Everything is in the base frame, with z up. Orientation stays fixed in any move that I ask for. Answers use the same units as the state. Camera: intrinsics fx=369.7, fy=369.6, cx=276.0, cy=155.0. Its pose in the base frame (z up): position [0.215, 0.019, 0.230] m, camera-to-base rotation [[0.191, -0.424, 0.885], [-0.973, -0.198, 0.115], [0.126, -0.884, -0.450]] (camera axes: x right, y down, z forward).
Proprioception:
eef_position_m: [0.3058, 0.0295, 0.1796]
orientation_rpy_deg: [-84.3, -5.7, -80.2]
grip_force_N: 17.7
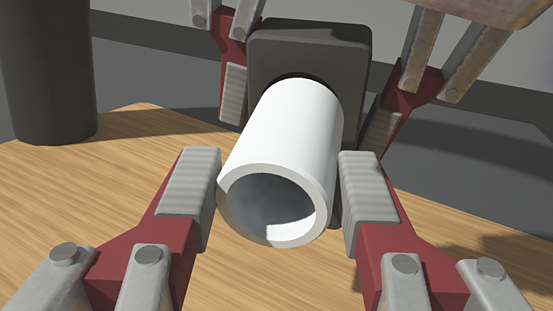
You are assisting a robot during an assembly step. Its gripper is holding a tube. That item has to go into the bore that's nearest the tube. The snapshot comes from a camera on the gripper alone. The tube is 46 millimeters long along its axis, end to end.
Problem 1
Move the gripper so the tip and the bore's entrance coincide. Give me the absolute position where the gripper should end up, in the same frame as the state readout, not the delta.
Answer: [0.3166, 0.0310, 0.1787]

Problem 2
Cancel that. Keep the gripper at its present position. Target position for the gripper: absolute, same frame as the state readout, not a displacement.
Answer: [0.3058, 0.0295, 0.1796]
